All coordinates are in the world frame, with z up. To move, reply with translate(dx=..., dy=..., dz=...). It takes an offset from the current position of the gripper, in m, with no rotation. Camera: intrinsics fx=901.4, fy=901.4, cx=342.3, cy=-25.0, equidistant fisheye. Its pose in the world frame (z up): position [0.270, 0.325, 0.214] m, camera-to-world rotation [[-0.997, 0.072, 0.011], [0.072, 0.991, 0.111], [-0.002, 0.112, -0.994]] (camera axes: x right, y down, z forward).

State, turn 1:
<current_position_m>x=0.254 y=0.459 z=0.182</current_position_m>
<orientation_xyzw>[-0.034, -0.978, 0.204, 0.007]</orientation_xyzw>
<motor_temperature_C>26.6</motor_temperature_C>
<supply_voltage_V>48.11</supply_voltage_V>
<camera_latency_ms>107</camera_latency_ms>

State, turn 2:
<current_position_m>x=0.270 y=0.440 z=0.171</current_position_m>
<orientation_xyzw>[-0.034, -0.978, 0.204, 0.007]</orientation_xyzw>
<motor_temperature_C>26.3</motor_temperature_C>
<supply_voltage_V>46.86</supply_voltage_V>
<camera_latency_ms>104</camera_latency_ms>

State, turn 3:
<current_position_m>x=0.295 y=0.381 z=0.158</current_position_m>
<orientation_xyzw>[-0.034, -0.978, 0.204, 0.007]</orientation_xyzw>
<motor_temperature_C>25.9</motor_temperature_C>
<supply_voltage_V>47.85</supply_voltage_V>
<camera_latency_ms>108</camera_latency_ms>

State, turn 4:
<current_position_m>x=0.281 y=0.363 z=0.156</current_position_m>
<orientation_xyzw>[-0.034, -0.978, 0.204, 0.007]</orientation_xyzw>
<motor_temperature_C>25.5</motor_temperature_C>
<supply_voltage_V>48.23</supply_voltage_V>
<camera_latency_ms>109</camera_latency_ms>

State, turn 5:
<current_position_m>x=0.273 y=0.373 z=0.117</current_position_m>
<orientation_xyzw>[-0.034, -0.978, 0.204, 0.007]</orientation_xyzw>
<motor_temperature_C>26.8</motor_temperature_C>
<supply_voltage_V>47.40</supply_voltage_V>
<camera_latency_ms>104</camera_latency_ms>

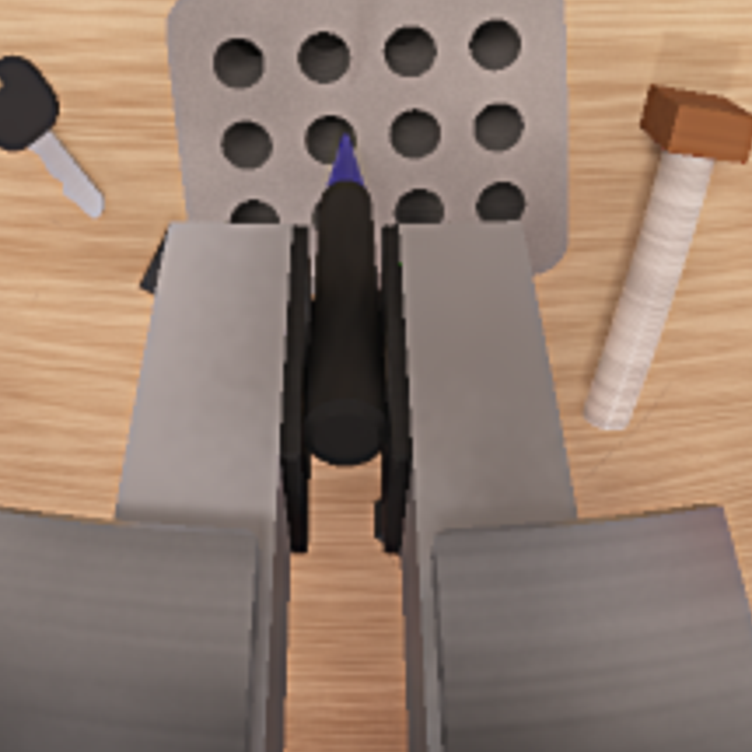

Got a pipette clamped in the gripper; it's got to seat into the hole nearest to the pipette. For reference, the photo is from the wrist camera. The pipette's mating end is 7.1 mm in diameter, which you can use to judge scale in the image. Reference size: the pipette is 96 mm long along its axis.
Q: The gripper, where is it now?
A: x=0.273 y=0.373 z=0.117
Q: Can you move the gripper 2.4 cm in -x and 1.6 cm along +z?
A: translate(dx=-0.024, dy=0.000, dz=0.016)
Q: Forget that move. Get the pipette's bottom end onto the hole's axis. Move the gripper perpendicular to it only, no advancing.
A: translate(dx=0.003, dy=0.004, dz=0.000)
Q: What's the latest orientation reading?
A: [-0.034, -0.978, 0.204, 0.007]
